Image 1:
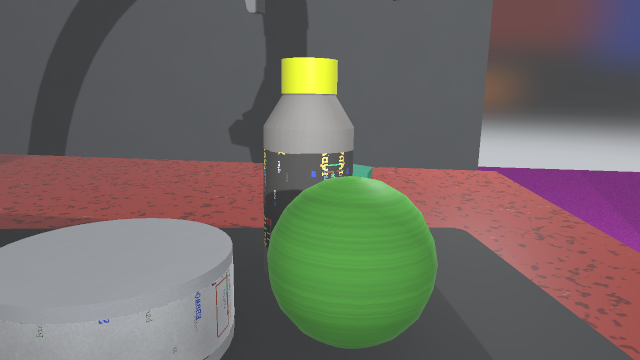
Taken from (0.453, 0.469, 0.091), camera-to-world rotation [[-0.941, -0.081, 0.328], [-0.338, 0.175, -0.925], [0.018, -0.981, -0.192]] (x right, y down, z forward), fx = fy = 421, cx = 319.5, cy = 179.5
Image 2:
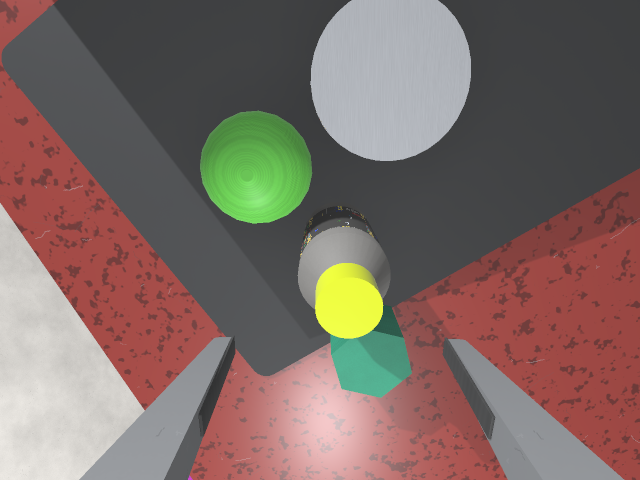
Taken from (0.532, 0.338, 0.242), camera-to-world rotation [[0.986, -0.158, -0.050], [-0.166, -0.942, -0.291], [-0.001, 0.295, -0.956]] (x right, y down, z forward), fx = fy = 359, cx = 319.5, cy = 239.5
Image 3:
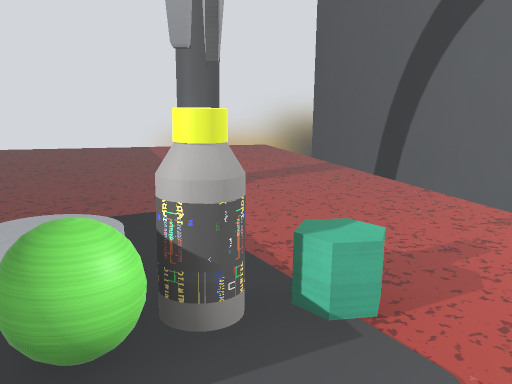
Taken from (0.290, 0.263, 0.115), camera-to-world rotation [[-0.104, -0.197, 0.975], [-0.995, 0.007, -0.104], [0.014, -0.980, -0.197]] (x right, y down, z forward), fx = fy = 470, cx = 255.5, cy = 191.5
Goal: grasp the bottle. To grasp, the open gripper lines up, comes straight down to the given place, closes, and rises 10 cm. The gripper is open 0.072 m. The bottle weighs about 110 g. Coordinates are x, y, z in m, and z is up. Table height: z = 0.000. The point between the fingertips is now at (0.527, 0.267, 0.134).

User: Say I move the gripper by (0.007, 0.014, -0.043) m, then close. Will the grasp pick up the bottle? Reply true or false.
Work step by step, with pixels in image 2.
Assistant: Open fingertips: (265, 260) and (425, 261)
Their height above the table: 0.091 m
Way in: clear.
The fingers overlap it by 0.019 m from their tips.
They meet a corner or a slope.
That's too steep for friction to hold.
Answer: false
